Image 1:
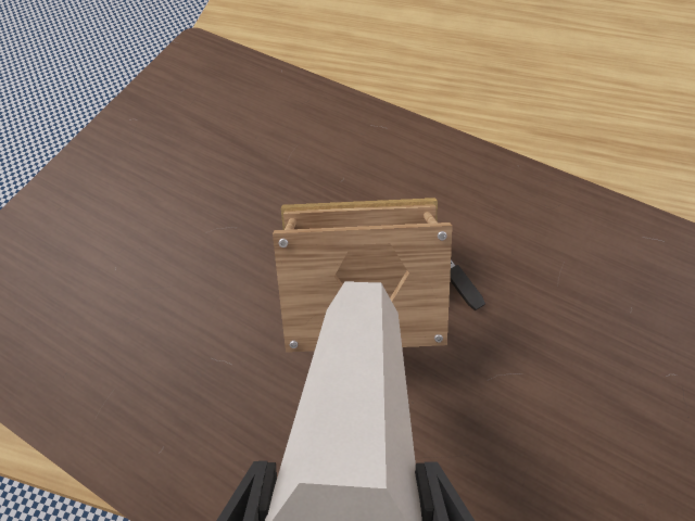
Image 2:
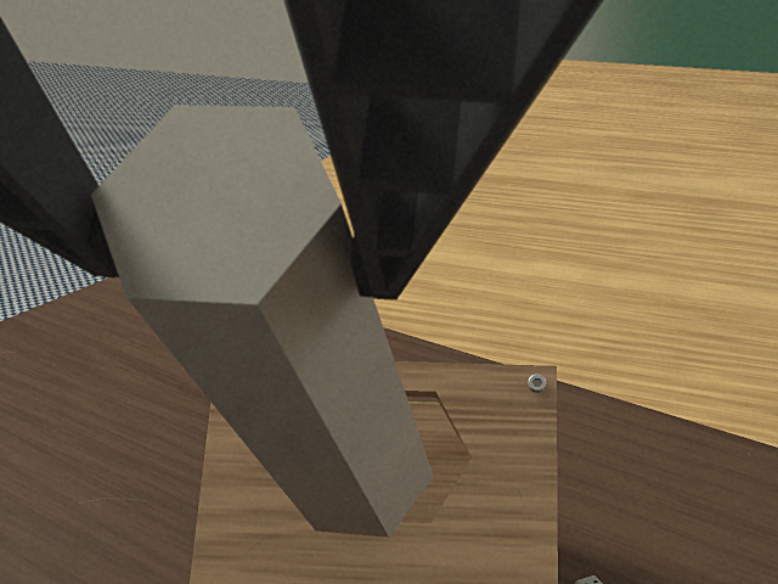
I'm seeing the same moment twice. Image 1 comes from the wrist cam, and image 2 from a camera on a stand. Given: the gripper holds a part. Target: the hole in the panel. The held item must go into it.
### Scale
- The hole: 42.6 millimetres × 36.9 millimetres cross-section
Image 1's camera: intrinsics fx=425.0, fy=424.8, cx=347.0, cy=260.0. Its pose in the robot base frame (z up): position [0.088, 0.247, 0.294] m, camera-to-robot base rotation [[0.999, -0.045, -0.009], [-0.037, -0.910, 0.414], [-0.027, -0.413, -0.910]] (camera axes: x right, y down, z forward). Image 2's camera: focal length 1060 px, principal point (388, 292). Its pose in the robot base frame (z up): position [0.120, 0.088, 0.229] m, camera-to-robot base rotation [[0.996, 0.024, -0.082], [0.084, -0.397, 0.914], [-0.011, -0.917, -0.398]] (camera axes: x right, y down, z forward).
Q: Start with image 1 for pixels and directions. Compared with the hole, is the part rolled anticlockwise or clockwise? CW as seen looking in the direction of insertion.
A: clockwise
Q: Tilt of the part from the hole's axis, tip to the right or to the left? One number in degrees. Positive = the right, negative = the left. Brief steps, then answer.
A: Tip at (362, 311)
50 mm back along its center line: (358, 359)
If it were straight, that would be at (367, 367)
The difference has a component of 8.0 px to the left
At about 2.44 px/mm, that's 8.0 / 2.44 = 3.3 mm
Its back end leans asin(3.3 / 50) = 4° that way, so its tip points to the right
=> 4
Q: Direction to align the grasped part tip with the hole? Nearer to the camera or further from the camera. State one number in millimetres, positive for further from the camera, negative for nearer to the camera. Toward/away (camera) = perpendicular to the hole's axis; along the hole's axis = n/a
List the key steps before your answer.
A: Image 1: tip at (362, 311), hole at (371, 275)
Image 2: tip at (360, 470), hole at (394, 454)
Let g be the gap along the axis, d the offset away from image 1's camera, and s the offset to the right in image 1
s ≈ -7.4 mm
In image 1 it looks 18.0 mm out along the axis: 0.39 g + 0.92 d + 0.04 s = 18.0
In image 2 it looks -1.6 mm out along the axis: 0.23 g - 0.95 d - 0.23 s = -1.6
Solving: g = 24.6 mm, d = 9.4 mm
=> -9.4
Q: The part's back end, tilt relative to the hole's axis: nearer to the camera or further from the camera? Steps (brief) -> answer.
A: If it were straight, the part would be seen about 28° from end-on
It's seen about 23° from end-on
Its back end leans 28 - 23 = 5° nearer to the camera, so its tip points further from the camera
=> nearer
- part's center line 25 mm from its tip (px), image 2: (343, 439)
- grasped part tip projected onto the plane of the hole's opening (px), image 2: (369, 489)
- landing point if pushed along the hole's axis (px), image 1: (360, 291)
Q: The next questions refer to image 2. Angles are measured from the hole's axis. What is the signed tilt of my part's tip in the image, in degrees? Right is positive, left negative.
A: 4°
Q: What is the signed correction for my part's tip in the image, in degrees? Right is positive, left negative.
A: -4°
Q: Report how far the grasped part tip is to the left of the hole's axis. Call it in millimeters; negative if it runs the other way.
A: 7.1
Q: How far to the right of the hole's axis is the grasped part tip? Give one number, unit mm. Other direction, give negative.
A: -7.1
